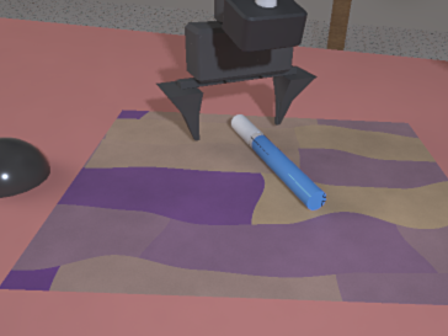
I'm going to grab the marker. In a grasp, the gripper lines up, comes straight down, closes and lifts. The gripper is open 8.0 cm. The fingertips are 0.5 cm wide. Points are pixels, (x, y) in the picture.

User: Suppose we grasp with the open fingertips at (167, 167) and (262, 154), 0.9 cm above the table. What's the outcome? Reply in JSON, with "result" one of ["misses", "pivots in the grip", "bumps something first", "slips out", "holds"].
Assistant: {"result": "bumps something first"}
